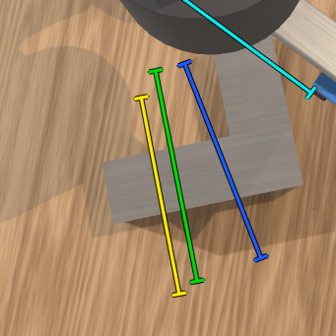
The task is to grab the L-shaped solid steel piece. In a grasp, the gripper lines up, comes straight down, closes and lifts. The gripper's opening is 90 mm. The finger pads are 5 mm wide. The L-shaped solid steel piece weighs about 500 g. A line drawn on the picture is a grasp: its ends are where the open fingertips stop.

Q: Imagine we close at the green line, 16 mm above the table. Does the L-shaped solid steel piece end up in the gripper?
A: Yes.
